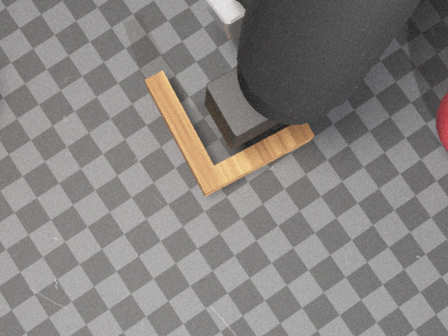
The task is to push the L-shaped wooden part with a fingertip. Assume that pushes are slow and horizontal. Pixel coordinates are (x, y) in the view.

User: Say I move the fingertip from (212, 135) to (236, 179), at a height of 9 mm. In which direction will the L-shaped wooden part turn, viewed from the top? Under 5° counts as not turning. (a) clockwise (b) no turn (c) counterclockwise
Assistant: b

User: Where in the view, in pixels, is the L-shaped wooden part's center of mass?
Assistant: (218, 142)

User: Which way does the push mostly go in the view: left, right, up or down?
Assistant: down
